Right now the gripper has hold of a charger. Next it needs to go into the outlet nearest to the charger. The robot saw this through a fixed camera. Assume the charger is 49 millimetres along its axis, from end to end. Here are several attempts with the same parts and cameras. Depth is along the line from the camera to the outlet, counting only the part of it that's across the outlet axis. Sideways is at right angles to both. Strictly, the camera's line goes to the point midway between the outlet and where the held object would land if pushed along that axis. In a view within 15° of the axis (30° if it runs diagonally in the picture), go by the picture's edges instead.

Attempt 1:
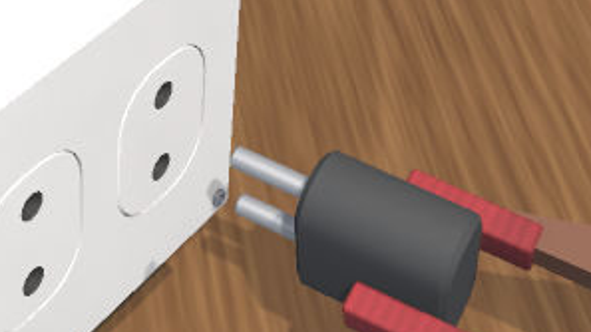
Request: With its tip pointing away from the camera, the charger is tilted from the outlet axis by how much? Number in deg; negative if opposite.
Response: -7

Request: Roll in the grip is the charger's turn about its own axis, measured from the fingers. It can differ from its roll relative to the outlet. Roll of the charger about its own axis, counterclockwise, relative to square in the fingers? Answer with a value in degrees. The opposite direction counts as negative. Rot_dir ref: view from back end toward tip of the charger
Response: -7

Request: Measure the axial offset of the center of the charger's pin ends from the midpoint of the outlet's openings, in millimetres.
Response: 20.1 mm

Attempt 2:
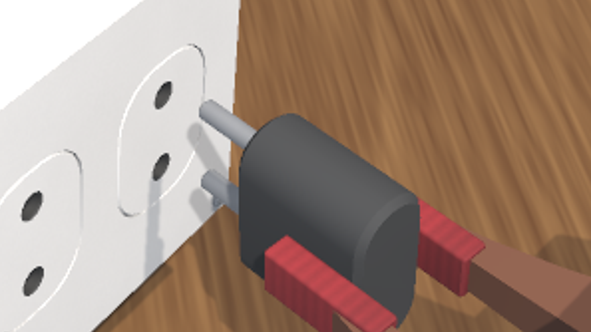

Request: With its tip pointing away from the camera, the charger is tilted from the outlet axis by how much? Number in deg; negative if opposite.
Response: 8

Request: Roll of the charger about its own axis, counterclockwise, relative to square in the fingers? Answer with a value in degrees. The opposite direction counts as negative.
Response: 0

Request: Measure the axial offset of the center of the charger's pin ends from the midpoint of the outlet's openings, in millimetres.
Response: 12.5 mm

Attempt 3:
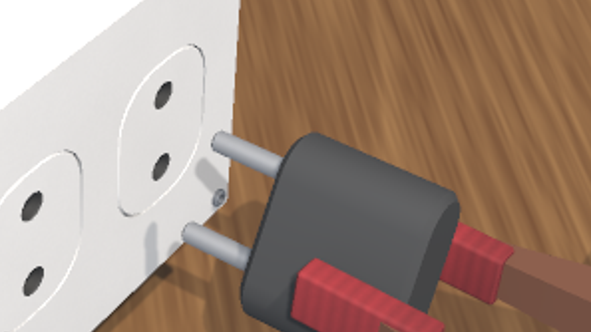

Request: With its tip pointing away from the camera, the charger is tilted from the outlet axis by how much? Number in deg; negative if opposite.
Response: -1

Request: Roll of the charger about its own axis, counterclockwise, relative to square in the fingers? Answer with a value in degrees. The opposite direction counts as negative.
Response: -22

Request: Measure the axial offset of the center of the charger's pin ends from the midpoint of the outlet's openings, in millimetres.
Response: 16.6 mm
